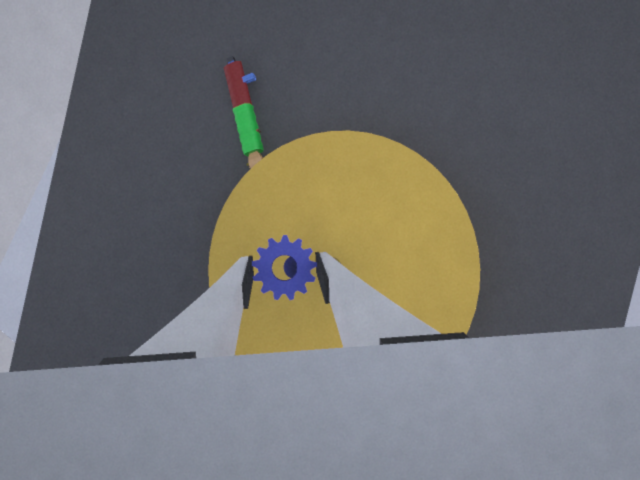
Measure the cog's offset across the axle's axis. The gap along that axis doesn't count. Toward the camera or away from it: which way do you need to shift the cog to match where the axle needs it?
Toward
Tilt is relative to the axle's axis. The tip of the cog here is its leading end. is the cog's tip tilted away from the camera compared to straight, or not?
yes
